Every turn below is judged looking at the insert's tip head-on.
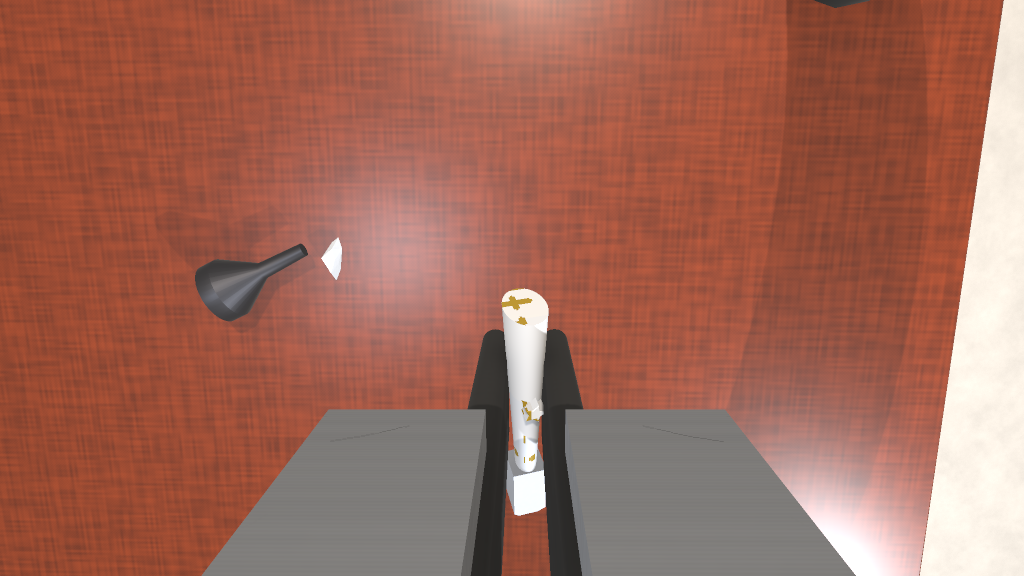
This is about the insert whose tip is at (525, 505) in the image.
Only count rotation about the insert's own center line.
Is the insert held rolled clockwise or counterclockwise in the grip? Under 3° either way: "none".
Clockwise
